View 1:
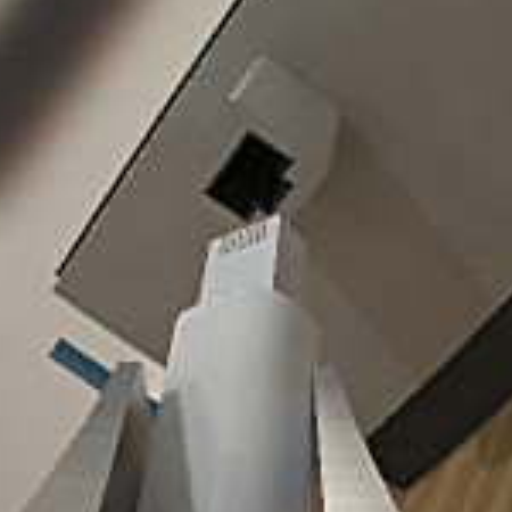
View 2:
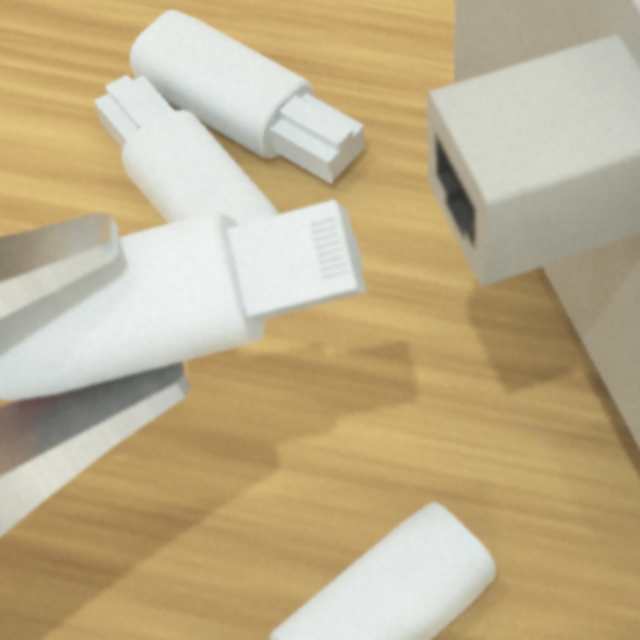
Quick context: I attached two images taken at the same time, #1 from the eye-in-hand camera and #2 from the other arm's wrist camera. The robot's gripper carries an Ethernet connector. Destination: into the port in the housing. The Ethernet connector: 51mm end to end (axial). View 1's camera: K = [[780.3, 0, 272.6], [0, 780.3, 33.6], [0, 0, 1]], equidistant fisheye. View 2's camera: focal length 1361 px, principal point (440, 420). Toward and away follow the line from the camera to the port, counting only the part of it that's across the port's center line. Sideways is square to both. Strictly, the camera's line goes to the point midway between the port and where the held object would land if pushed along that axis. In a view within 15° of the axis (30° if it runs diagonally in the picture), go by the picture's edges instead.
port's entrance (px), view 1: (247, 177)
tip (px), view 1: (258, 241)
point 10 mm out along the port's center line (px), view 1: (234, 204)
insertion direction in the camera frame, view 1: [0.16, -0.22, 0.96]
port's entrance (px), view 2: (455, 191)
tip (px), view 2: (351, 247)
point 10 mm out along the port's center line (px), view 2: (382, 214)
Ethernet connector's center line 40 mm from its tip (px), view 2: (67, 322)
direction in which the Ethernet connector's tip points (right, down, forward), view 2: [0.96, -0.23, -0.14]
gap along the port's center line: 14 mm
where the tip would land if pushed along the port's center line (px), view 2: (453, 214)
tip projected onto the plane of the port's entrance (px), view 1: (274, 199)

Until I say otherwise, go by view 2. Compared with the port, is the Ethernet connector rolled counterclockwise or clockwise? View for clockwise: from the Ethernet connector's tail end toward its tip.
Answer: clockwise

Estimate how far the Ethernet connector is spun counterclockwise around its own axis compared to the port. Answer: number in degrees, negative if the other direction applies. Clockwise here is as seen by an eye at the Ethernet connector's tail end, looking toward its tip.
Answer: -25

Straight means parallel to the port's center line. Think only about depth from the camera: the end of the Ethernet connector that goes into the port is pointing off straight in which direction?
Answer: Toward the camera

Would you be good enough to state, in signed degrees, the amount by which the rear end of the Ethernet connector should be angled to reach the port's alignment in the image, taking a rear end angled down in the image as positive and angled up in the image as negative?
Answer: +3°

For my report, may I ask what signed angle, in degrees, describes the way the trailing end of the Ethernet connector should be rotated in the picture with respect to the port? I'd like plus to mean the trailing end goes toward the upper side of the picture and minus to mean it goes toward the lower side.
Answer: -3°

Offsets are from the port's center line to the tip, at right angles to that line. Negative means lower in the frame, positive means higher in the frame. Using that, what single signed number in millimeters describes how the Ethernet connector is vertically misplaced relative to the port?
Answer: -3 mm

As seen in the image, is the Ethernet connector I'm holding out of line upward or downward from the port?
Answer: downward

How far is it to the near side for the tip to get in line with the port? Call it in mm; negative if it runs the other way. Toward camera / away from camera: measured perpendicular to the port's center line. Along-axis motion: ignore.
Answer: 5

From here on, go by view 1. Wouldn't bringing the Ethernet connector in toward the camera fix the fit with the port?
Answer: Yes

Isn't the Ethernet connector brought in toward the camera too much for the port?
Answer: No

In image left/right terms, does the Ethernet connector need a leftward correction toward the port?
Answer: Yes
